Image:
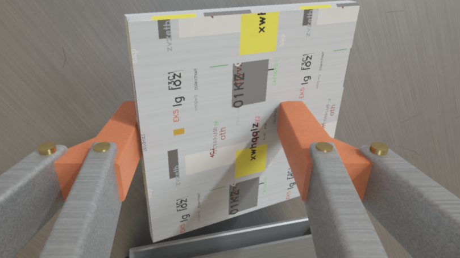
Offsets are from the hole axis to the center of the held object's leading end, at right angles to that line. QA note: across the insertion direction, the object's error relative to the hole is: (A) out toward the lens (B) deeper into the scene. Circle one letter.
B
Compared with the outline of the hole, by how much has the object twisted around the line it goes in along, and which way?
Anticlockwise, 10°.
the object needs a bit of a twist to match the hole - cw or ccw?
cw
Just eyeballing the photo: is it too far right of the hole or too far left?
It's too far right.
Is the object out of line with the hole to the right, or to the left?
right
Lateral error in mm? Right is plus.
4 mm
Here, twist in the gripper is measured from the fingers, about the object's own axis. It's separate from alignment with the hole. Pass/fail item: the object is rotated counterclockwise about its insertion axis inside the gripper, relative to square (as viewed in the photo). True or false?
True
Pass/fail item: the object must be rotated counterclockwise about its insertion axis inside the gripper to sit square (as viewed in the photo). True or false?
False
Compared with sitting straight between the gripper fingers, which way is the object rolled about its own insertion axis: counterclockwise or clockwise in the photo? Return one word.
counterclockwise
